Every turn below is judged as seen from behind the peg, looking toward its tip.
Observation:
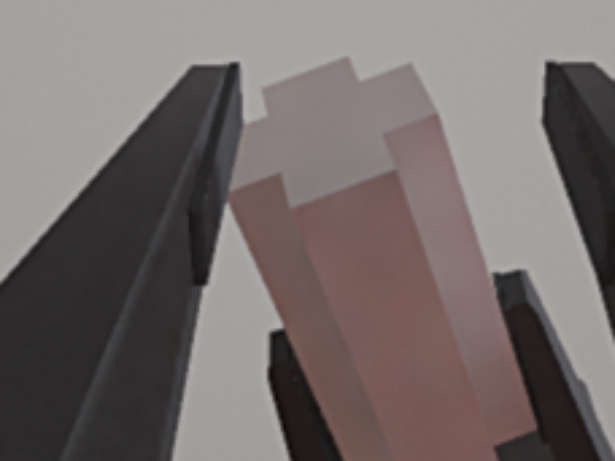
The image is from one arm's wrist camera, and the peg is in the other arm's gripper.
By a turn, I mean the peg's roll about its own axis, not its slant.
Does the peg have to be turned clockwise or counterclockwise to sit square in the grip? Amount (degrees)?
10 degrees counterclockwise

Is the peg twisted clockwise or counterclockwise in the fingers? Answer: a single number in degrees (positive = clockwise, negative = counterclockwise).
+10
